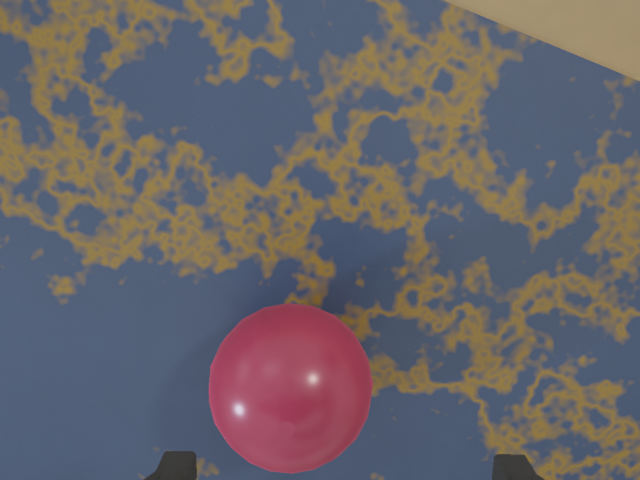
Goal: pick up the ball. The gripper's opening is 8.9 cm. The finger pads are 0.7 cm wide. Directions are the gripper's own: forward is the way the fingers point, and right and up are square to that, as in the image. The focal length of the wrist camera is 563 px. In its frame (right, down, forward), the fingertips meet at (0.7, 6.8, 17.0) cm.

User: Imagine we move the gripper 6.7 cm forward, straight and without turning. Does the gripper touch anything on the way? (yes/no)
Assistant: yes

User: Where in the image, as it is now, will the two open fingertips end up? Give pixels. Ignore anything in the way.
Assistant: (230, 368) and (444, 370)

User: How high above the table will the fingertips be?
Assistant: 2.7 cm

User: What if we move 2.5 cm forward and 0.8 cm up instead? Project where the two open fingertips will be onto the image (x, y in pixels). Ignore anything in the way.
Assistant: (211, 400) and (471, 403)

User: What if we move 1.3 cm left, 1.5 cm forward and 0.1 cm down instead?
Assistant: (166, 439) and (438, 442)

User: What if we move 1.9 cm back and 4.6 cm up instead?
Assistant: (174, 346) and (528, 350)

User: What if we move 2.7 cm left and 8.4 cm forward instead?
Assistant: (177, 351) and (376, 353)

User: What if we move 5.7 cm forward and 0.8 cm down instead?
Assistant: (227, 398) and (448, 401)
